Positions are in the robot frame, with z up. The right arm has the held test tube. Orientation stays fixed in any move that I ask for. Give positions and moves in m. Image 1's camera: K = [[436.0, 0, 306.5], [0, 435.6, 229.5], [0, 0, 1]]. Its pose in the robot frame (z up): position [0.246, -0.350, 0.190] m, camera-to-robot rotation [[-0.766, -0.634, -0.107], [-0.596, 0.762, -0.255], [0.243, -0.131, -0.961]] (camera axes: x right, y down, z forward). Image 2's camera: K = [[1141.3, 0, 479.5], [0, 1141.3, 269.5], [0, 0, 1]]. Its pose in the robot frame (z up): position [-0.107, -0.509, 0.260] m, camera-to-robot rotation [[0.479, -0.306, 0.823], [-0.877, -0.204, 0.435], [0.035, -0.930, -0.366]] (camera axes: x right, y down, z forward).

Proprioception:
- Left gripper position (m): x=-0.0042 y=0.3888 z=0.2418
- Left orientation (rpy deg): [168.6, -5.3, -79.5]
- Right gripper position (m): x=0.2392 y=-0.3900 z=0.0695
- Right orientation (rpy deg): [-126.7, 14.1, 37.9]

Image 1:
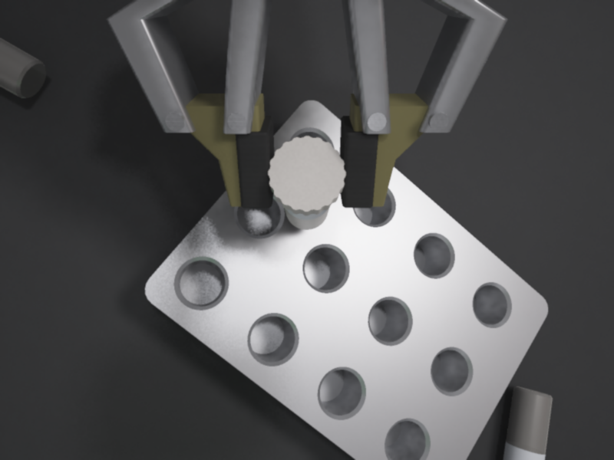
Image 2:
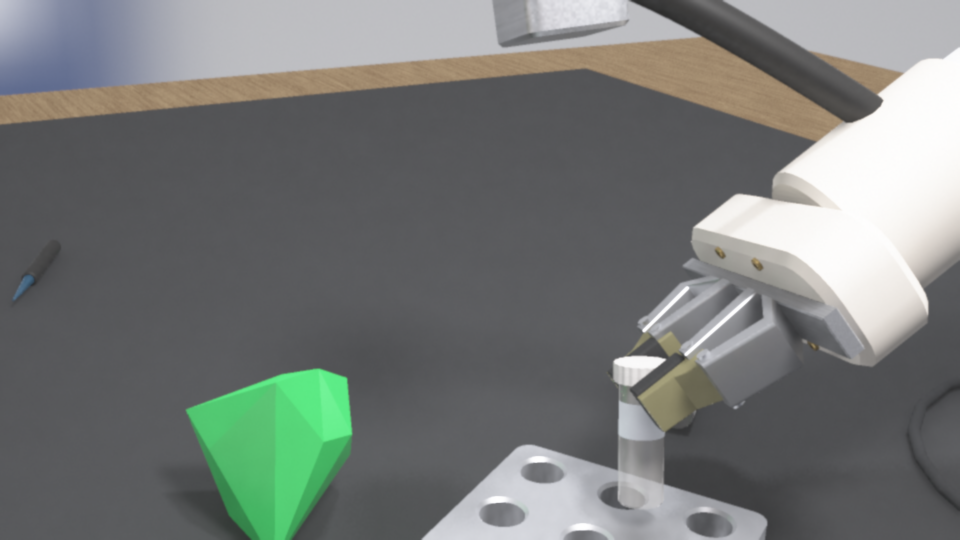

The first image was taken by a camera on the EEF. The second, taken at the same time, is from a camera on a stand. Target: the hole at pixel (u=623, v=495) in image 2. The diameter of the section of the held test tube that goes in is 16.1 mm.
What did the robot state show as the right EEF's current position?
x=0.2392 y=-0.3900 z=0.0695
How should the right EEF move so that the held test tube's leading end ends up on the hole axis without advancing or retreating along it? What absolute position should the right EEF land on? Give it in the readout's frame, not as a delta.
x=0.2518 y=-0.3788 z=0.0695
